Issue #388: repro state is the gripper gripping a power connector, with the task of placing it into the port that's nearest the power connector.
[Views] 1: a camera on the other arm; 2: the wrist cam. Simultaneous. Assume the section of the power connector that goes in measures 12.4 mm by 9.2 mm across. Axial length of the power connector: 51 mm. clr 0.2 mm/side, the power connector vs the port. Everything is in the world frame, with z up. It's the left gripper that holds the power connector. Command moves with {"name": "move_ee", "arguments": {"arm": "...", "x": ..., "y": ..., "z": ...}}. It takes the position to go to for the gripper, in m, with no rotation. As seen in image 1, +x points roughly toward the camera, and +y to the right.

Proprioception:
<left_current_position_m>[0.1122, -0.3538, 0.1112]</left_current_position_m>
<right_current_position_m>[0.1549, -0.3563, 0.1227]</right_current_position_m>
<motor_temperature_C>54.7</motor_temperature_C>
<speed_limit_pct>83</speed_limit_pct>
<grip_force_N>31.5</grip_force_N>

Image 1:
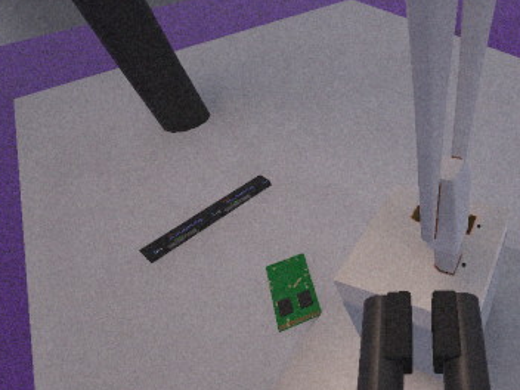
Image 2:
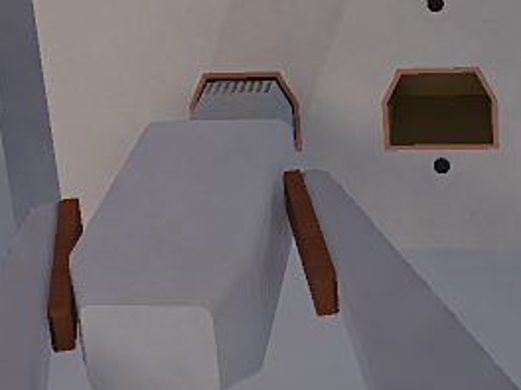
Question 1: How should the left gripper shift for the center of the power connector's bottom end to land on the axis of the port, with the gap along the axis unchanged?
{"name": "move_ee", "arguments": {"arm": "left", "x": 0.1122, "y": -0.3540, "z": 0.1112}}
